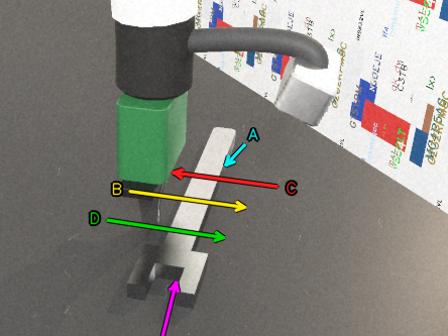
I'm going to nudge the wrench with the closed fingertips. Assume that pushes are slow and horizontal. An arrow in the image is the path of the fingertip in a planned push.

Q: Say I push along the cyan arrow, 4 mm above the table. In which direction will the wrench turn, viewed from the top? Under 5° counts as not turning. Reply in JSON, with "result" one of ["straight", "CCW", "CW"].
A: {"result": "straight"}
